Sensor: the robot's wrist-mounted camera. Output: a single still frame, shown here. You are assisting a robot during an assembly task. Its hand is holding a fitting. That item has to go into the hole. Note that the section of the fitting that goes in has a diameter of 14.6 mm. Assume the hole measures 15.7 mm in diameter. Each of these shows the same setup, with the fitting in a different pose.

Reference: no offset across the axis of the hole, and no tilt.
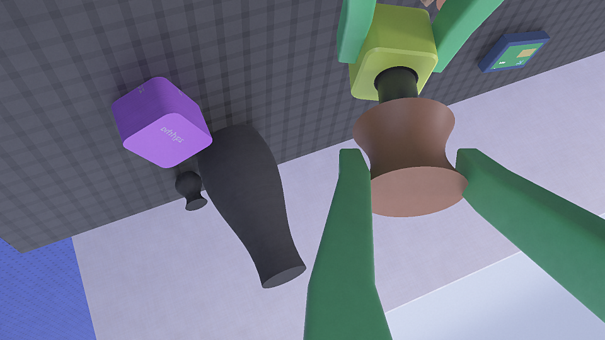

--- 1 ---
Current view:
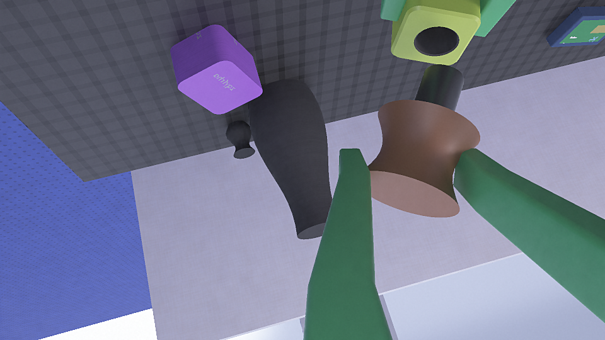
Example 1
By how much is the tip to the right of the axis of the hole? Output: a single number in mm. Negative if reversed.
+3.0

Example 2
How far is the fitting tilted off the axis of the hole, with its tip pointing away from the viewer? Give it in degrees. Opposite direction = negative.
-4
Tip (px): (444, 75)
